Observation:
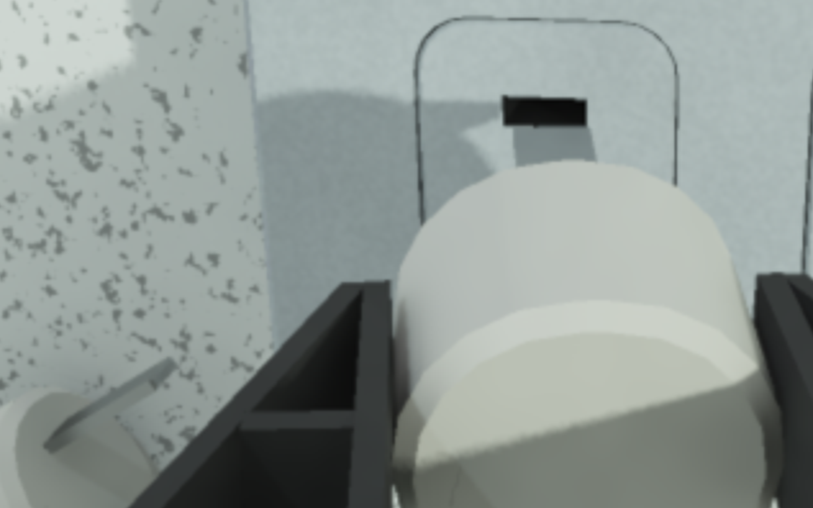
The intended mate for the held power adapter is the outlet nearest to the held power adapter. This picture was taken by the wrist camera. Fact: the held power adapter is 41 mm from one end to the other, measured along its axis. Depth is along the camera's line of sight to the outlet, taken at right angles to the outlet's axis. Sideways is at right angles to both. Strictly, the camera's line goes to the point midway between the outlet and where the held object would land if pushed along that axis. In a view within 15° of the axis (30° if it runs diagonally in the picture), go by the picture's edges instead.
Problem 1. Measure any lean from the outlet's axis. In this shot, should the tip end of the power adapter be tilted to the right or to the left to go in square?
It should be tilted to the right.
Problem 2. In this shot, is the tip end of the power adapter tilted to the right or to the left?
It's tilted to the left.
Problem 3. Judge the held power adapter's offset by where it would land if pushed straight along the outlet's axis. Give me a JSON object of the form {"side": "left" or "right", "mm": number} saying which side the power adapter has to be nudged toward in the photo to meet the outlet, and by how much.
{"side": "left", "mm": 1}
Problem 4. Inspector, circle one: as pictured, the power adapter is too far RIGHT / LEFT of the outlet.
Right
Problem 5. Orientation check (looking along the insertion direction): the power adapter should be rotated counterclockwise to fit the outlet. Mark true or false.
True
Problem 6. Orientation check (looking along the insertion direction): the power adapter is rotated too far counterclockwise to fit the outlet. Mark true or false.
False
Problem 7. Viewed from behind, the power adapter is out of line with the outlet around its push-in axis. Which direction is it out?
Clockwise
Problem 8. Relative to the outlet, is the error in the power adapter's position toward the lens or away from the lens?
Toward the lens
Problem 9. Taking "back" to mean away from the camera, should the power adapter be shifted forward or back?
back
